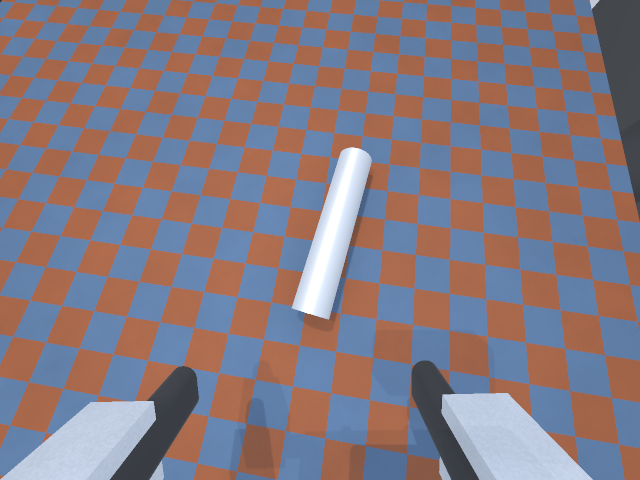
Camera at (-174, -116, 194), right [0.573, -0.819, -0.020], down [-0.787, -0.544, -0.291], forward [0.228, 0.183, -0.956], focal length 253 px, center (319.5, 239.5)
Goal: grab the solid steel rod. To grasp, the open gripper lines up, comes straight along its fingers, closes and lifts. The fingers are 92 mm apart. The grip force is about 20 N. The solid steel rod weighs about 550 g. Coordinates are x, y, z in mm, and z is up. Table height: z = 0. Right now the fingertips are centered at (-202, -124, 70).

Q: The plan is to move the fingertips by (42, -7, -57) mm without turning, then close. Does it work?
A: No

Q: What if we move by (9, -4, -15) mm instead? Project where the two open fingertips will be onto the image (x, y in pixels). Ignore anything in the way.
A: (232, 365) and (417, 360)
